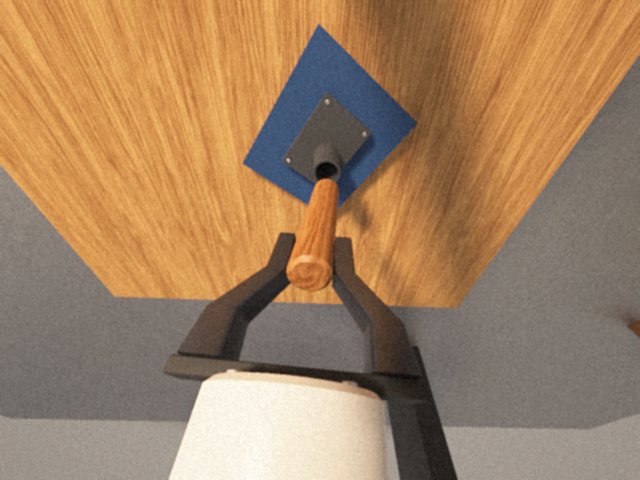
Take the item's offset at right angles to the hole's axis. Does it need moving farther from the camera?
Yes.
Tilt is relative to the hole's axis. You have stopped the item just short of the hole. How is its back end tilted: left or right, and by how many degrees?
Left, 4°
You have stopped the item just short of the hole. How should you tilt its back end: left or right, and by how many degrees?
Right, 4°
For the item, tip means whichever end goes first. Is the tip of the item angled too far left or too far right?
Too far right
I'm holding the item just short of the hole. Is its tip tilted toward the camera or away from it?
Away from the camera.
